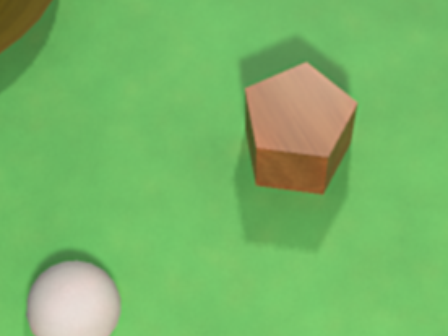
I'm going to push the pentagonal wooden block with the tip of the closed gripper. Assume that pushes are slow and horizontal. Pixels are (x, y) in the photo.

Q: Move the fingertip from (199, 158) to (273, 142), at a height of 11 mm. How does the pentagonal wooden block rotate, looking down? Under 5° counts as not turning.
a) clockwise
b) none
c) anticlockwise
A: b
